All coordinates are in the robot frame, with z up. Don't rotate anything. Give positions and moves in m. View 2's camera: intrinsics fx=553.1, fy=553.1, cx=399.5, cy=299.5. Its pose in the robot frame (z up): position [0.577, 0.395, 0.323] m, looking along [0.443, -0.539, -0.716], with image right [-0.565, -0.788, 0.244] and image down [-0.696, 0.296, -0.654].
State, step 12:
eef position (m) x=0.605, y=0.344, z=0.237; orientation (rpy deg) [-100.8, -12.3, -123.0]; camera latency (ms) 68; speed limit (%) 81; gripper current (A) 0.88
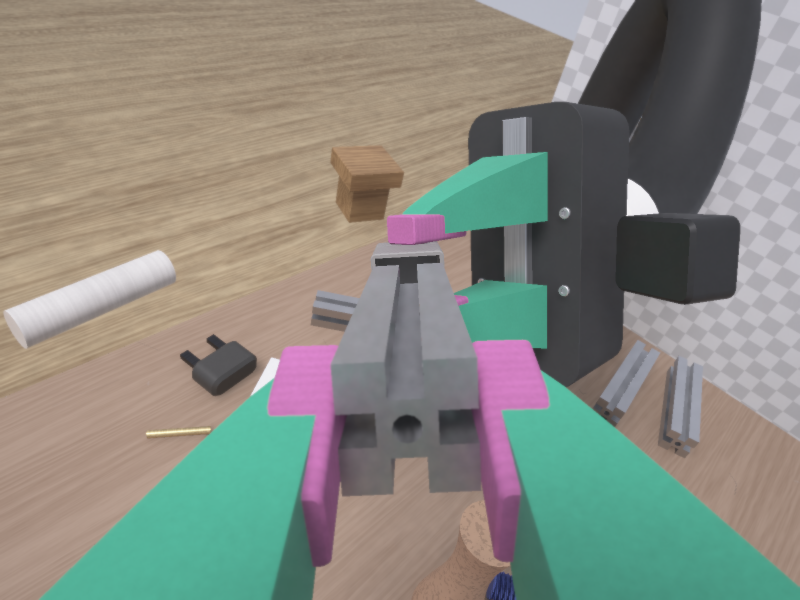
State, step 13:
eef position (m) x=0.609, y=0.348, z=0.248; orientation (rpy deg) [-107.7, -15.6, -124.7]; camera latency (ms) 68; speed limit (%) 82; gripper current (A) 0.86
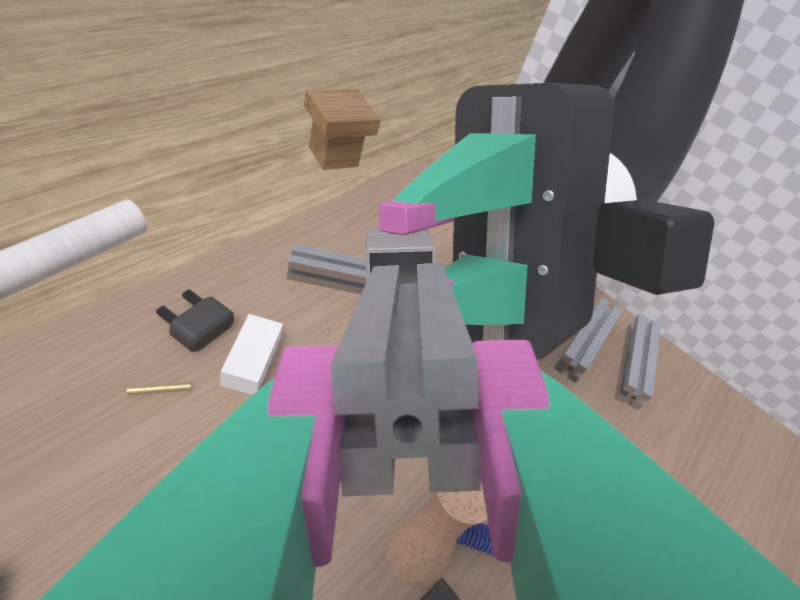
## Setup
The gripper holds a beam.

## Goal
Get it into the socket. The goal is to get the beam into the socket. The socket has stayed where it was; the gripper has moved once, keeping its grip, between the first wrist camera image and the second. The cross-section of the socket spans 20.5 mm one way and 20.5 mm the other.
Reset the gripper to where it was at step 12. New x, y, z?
x=0.605, y=0.344, z=0.237
